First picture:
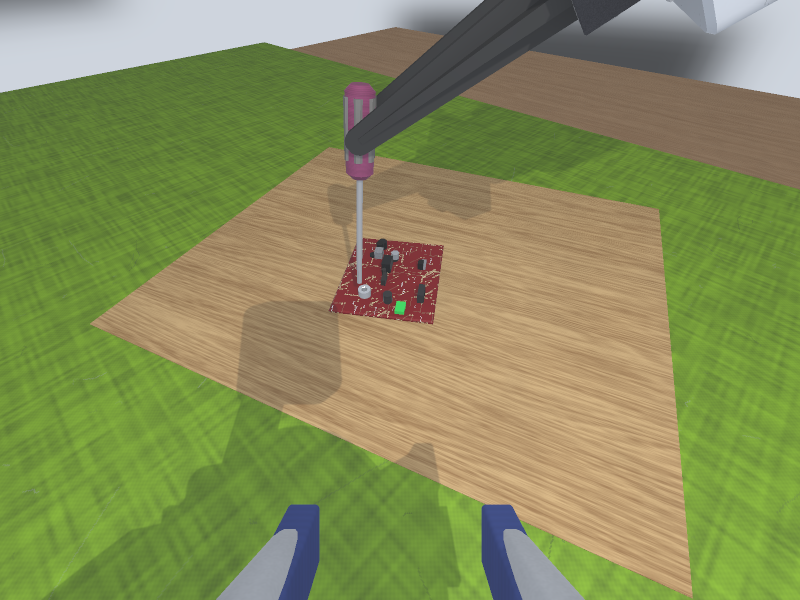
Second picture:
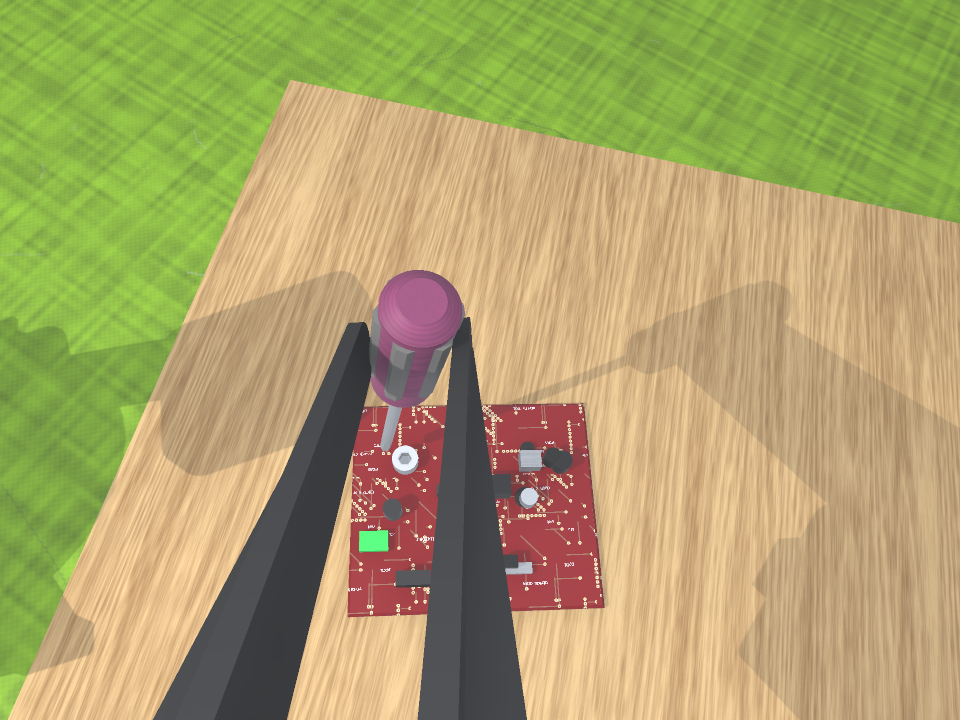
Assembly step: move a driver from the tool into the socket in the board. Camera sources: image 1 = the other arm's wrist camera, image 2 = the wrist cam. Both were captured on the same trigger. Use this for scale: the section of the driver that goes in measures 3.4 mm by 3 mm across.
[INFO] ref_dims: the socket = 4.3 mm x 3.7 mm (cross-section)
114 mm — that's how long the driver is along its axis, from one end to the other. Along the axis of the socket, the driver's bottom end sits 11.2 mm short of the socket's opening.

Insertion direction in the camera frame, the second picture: [-0.06, 0.39, 0.92]
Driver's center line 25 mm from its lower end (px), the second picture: (390, 427)
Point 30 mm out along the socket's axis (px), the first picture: (360, 254)
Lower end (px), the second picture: (385, 446)
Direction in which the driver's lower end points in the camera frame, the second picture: [-0.18, 0.33, 0.93]
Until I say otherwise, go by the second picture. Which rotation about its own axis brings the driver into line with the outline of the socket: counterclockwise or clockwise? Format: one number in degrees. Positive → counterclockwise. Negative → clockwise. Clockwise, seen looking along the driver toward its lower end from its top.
0
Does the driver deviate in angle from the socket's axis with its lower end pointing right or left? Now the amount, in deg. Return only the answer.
6° left
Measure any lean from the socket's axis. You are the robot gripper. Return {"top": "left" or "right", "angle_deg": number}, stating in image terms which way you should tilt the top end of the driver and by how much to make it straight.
{"top": "left", "angle_deg": 6}
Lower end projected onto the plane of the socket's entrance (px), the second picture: (387, 455)
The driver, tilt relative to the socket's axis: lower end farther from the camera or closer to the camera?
Farther
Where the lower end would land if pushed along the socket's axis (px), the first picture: (360, 294)
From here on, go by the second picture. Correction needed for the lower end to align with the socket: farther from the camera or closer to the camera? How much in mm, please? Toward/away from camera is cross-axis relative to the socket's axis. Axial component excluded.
2.1 mm closer
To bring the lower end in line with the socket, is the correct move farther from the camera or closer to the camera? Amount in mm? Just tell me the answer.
2.1 mm closer
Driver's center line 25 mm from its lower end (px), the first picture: (359, 249)
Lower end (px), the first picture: (359, 282)
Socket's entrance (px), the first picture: (364, 289)
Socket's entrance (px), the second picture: (404, 458)
